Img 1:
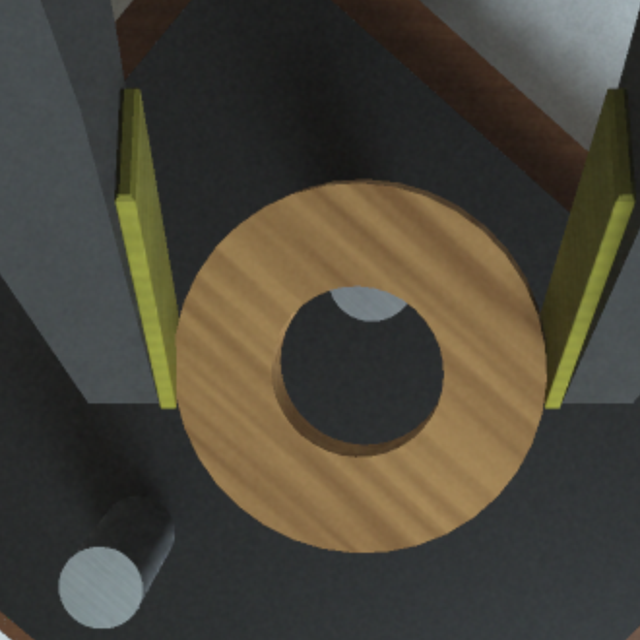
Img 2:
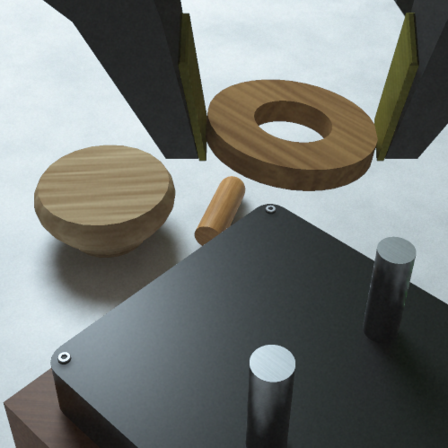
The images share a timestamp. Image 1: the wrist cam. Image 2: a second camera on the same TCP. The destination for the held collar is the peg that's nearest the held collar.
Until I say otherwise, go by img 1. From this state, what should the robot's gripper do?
Tilt the held collar's rear end 6° to the right and 4° toward the top of the picture, pivoting on its leading end. Move the held collar 3.8 mm toward the top of the picture. Then slide it straight on.
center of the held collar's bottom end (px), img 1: x=363, y=362
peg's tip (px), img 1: x=371, y=277
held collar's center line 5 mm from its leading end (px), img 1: x=357, y=371
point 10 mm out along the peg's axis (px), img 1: x=371, y=282
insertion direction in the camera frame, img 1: [0.05, -0.17, 0.98]
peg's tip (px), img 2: x=272, y=362
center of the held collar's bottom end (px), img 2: x=289, y=141
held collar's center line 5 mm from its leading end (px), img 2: x=293, y=122
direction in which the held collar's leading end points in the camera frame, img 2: [-0.15, 0.81, 0.56]
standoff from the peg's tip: 71.3 mm
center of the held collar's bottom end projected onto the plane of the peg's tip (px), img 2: x=273, y=351
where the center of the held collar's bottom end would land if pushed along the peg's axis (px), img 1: x=370, y=303
